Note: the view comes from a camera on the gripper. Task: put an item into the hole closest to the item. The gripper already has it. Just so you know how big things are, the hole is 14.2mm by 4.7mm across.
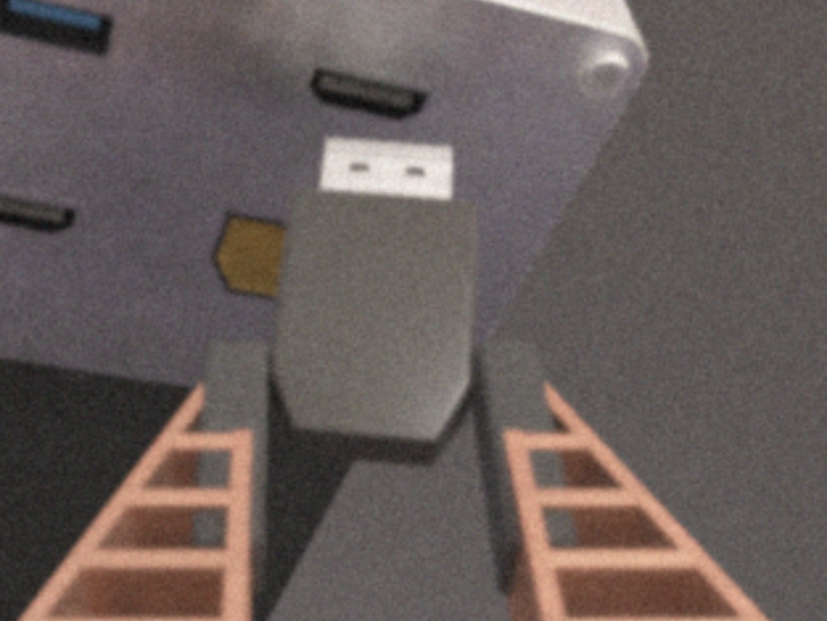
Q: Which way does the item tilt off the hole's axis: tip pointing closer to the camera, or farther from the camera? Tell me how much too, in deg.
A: 7 degrees closer
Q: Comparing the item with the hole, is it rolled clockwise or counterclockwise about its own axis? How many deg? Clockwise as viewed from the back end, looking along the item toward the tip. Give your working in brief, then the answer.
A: Across its tip, its midline runs from (326, 150) to (450, 160)
Matched to the hole, that would run from (329, 137) to (445, 172)
So it's rolled about 17° counterclockwise
Answer: 17 degrees counterclockwise
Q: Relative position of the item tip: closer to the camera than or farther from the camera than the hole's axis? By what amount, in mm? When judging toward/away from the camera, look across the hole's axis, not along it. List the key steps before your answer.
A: Tip at (388, 155), hole at (366, 96)
Gap along the axis ≈ 9.6 mm
Pushed straight in, it lands at (378, 105)
Its miss has a component of 11.2 px farther from the camera
Scale that way ≈ 7.05 px/mm
Offset = 11.2 / 7.05 = 1.6 mm
Answer: 1.6 mm farther
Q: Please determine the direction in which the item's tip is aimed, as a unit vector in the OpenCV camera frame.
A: [0.10, -0.83, 0.54]
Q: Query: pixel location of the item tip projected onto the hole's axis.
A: (375, 146)
